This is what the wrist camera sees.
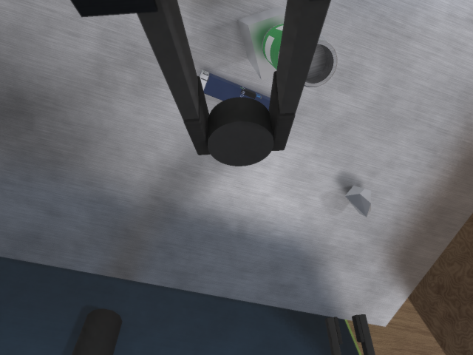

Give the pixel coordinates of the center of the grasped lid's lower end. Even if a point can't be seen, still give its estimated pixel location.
(239, 121)
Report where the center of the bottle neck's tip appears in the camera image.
(315, 64)
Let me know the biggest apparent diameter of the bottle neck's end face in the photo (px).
48 px
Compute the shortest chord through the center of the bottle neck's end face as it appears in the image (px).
41 px
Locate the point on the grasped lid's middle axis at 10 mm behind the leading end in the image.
(240, 138)
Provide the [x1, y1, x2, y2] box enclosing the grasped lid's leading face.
[208, 96, 270, 142]
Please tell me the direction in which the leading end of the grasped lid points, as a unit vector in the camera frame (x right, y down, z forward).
[-0.03, -0.81, 0.58]
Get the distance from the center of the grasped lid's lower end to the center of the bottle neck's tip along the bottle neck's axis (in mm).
36.0 mm
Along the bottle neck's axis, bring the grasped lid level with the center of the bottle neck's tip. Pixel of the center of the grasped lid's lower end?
(234, 100)
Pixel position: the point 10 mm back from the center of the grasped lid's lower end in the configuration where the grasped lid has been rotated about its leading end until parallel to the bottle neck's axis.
(240, 129)
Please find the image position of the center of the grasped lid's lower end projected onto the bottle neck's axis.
(338, 77)
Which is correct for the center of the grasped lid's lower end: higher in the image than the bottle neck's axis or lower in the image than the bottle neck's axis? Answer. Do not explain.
lower
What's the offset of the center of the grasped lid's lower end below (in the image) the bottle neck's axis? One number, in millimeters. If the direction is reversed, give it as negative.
17.9
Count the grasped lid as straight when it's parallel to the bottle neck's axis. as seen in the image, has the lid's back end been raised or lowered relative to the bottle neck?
it's been lowered.
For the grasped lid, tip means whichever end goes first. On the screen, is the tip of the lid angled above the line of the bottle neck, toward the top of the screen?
Yes
